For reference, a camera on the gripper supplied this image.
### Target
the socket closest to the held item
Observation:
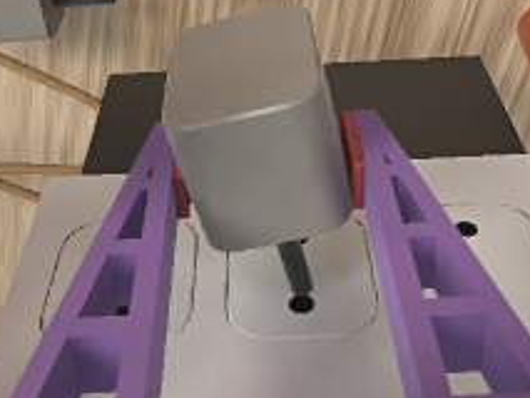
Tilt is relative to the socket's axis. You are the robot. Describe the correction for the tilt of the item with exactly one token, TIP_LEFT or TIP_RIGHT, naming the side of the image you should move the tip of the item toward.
TIP_LEFT

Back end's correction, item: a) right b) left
a
